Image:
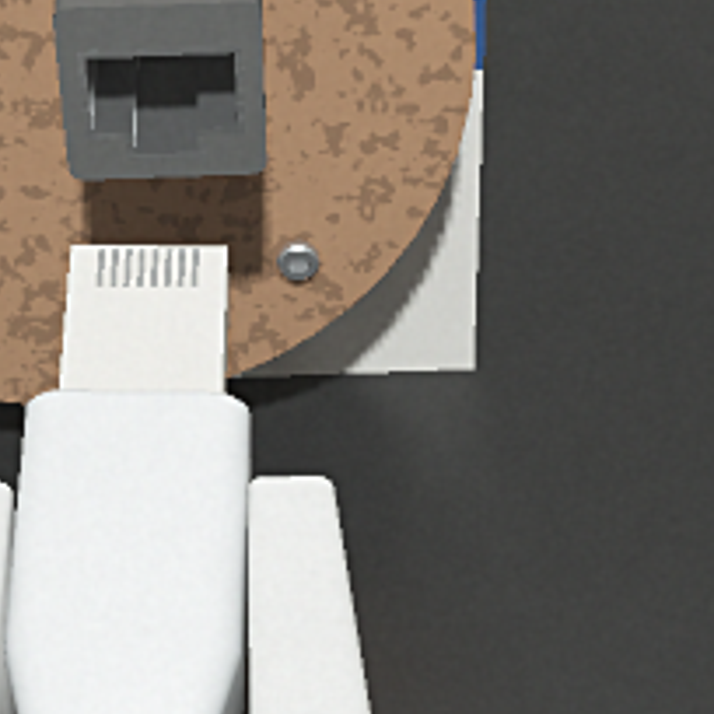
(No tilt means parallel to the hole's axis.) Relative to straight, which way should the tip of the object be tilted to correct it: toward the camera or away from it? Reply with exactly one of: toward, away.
away
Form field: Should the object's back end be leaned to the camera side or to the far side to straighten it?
The back end should be leaned 18° to the camera side.
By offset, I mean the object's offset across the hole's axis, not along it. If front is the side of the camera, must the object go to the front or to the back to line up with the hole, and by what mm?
To the front, 4.5 mm.
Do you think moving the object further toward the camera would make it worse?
No
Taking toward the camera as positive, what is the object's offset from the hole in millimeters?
-4.5 mm
